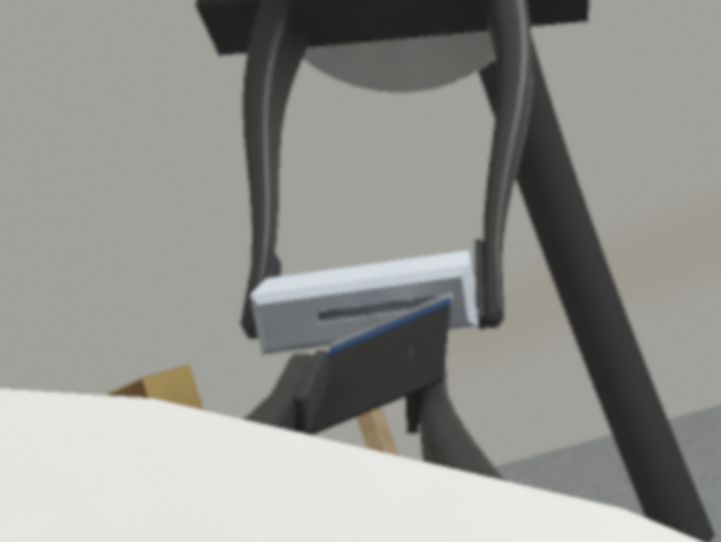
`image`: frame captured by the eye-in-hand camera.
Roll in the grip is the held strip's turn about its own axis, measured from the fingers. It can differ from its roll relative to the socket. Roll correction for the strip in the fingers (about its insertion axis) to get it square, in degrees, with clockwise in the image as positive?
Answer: 22.8°
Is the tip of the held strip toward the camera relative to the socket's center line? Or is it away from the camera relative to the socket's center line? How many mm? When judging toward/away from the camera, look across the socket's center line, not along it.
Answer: away, 0.6 mm
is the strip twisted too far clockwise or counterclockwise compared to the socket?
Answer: counterclockwise
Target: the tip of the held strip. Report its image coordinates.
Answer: (392, 318)
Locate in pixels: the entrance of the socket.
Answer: (383, 308)
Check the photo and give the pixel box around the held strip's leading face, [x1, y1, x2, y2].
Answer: [334, 292, 450, 344]
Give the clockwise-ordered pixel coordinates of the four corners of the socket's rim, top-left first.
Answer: (317, 312), (449, 294), (450, 304), (319, 322)
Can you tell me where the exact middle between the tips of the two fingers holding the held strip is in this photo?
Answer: (368, 365)
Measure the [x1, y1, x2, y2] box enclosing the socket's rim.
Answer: [317, 294, 450, 322]
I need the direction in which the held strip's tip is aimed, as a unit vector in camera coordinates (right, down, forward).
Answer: [0.05, -0.10, 0.99]
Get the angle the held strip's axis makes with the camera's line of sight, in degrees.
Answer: 16.0°
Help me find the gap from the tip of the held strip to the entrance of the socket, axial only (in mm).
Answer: 2.8 mm
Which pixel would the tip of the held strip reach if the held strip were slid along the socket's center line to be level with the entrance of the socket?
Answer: (393, 314)
